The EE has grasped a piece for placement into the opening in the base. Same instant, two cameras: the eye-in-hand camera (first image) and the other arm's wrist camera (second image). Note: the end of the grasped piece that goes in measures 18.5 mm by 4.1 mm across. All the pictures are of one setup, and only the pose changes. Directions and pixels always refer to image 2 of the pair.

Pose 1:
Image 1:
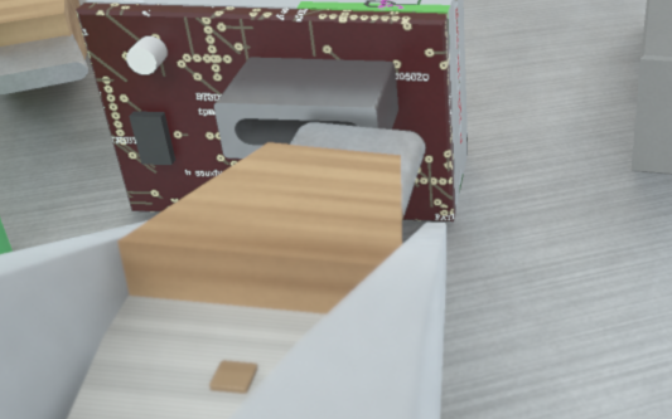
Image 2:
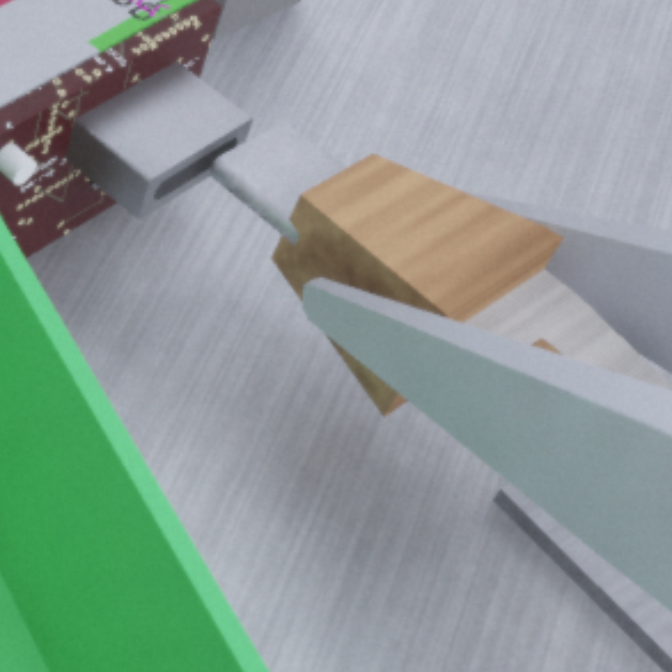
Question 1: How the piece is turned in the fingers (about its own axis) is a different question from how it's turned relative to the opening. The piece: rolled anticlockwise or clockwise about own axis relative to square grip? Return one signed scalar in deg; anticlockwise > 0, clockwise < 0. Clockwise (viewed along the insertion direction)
-3.4

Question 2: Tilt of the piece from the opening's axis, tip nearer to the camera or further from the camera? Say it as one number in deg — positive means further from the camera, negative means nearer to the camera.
+0.9

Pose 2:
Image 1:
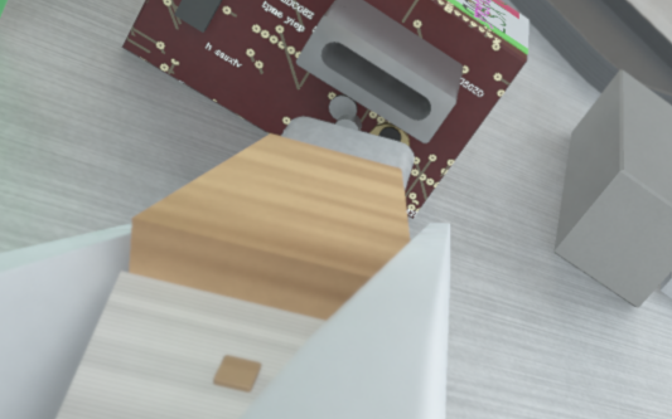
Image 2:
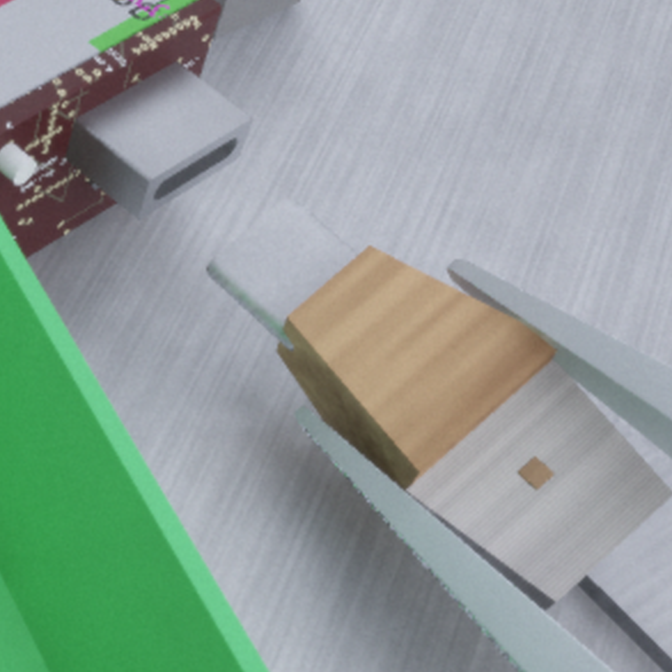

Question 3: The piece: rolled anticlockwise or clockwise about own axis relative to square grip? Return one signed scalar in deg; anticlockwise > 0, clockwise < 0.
-15.2

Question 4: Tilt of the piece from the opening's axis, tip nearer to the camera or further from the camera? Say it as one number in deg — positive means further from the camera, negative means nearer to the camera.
-4.1

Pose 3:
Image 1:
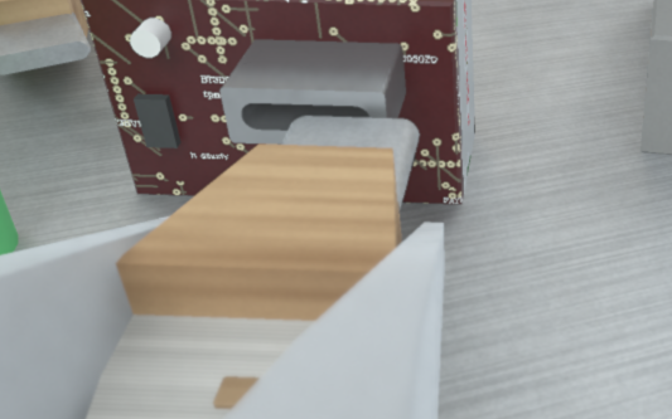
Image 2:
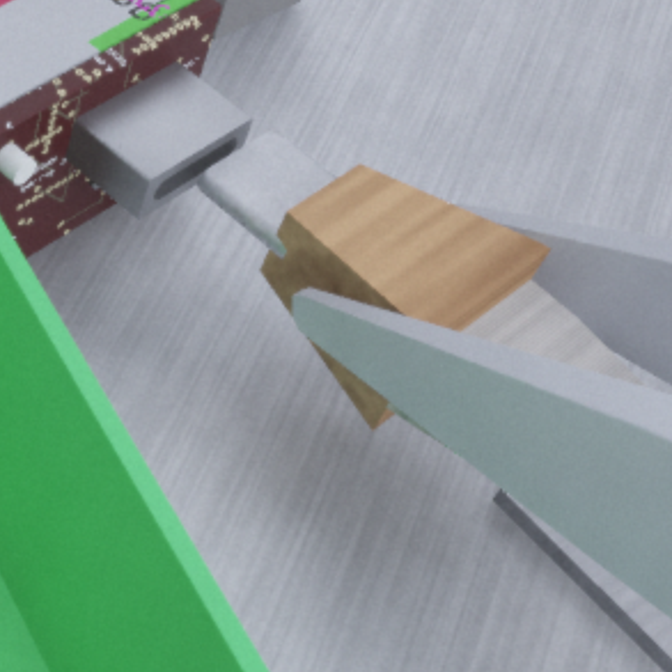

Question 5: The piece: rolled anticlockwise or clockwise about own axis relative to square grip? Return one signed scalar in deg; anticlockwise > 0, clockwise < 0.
0.0

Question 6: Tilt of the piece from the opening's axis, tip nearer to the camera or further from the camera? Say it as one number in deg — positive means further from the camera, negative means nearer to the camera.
-1.1

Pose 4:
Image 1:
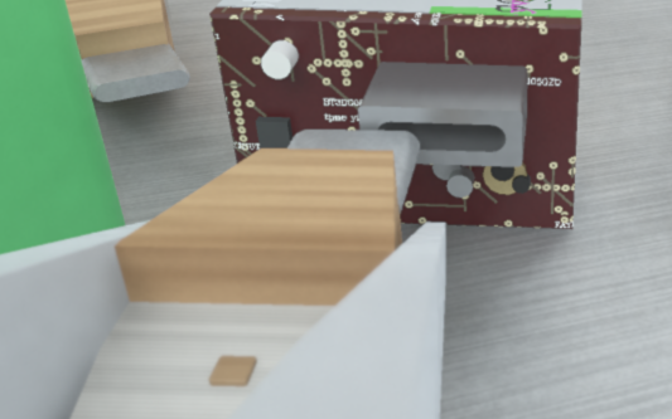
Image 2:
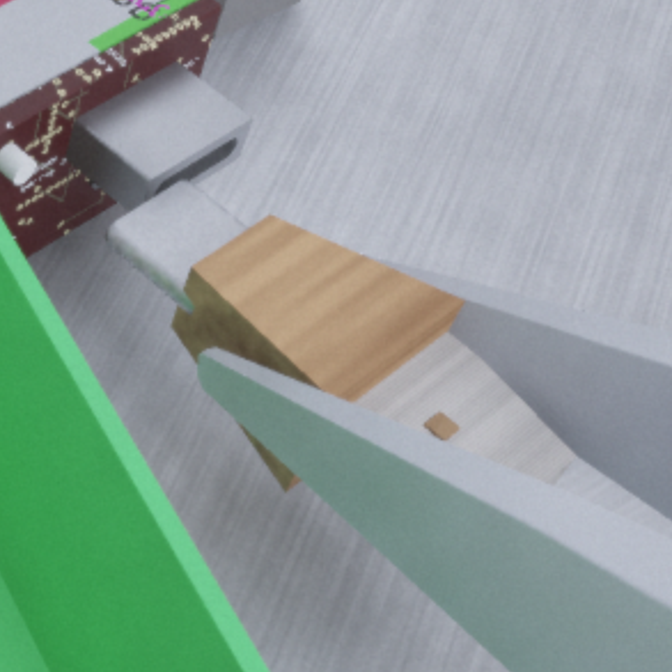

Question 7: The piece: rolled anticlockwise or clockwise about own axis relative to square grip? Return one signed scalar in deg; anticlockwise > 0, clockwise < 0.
+1.0

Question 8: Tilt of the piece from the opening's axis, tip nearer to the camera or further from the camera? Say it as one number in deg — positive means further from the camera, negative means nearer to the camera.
0.0

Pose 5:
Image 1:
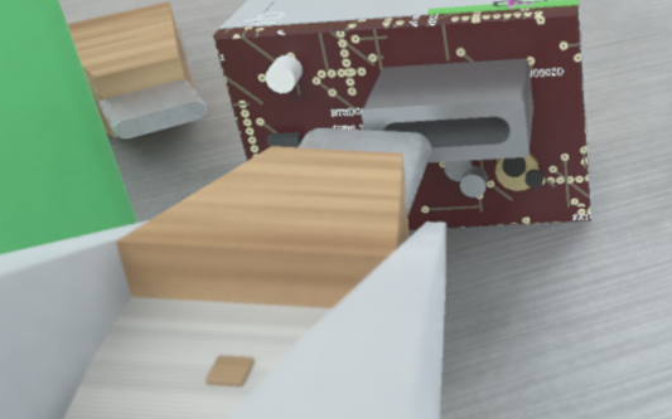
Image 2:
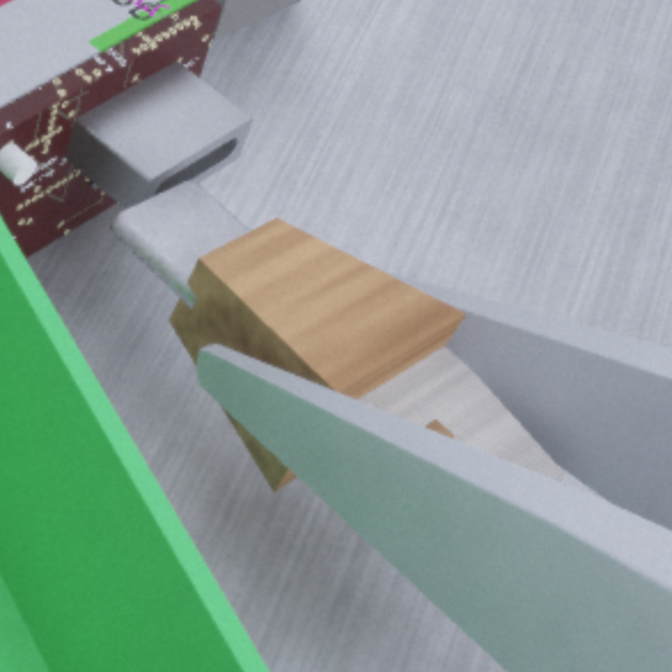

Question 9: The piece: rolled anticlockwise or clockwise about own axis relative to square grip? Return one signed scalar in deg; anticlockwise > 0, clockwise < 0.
0.0

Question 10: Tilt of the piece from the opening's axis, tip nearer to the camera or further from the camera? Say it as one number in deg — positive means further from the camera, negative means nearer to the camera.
+0.5
